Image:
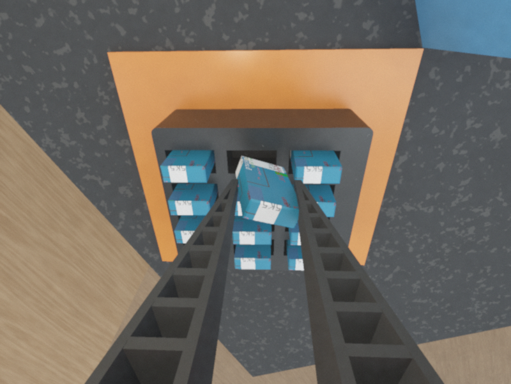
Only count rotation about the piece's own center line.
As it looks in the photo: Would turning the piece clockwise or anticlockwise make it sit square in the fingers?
anticlockwise

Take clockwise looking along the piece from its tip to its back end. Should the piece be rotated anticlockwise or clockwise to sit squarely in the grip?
clockwise

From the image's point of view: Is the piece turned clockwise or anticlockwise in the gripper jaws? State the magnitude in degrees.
21 deg clockwise
